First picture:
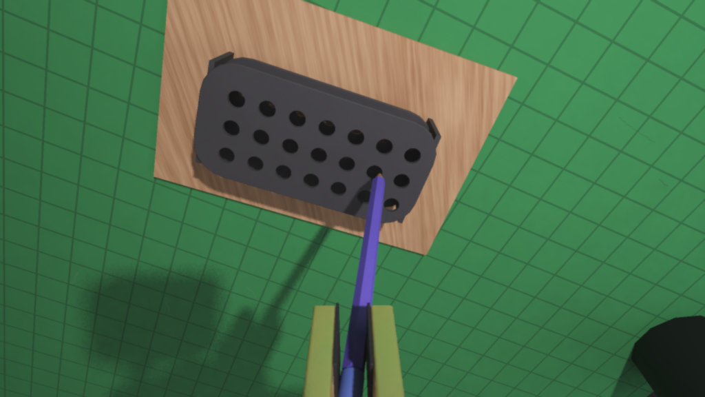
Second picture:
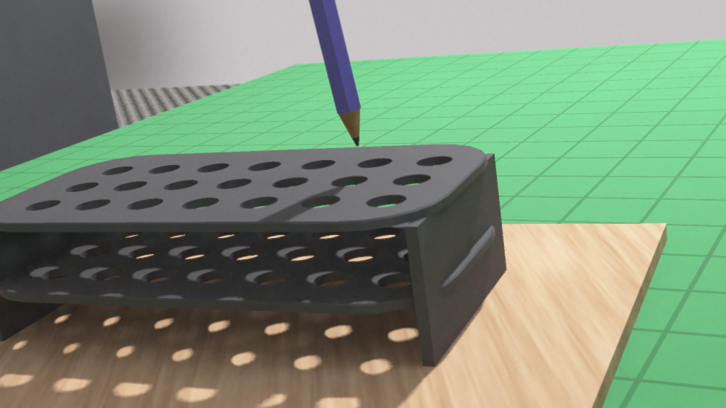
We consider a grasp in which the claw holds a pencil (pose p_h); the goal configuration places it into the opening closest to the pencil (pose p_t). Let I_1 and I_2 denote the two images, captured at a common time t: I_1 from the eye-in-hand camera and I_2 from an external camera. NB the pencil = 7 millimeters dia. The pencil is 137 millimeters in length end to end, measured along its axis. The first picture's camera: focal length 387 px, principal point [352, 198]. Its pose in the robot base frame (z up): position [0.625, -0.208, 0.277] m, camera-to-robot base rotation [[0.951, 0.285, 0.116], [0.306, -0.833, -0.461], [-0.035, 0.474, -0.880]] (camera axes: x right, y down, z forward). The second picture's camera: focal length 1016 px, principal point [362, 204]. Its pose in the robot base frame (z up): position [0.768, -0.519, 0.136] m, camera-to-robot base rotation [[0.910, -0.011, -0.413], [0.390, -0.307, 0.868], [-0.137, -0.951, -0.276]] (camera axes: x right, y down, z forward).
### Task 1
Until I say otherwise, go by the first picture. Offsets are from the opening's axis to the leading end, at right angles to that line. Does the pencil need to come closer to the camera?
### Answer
No.
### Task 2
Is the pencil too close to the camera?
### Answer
Yes.
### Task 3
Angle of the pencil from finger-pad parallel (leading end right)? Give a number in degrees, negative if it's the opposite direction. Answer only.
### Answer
+7
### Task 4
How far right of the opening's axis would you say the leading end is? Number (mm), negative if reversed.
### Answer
+3.2
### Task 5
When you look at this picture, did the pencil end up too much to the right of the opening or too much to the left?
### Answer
right
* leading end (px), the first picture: [380, 173]
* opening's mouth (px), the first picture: [374, 172]
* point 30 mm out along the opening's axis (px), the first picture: [375, 197]
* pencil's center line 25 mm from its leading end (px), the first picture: [376, 196]
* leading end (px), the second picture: [357, 145]
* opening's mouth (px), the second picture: [349, 181]
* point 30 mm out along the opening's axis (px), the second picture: [332, 63]
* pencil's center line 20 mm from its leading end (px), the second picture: [338, 69]
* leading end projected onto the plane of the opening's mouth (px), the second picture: [362, 176]
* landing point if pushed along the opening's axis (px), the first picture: [379, 167]
